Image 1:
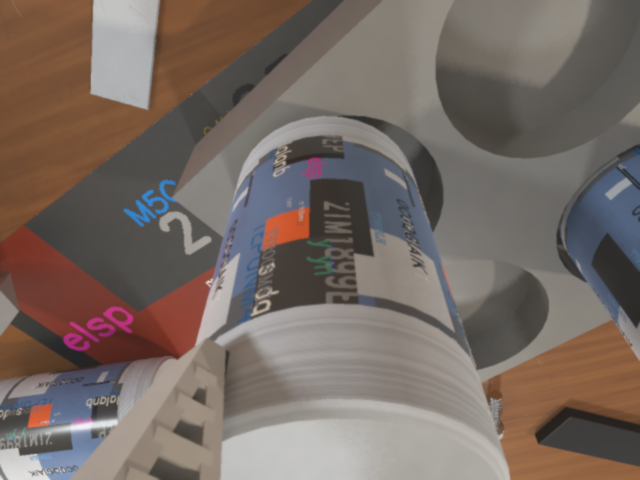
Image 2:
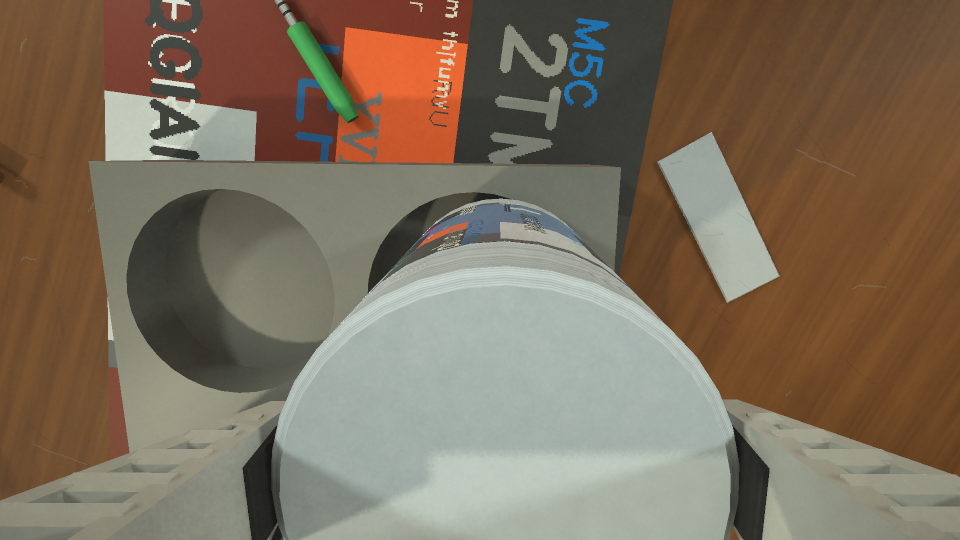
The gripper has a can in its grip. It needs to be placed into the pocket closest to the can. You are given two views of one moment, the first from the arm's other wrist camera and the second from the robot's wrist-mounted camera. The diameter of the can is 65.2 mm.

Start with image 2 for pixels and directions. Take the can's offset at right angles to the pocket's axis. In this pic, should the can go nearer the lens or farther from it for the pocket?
Farther

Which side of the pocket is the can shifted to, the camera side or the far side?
The camera side, 2.8 mm.

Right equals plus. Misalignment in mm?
8.7 mm

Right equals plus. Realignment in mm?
-8.7 mm

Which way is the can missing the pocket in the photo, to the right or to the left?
It's missing it to the right.
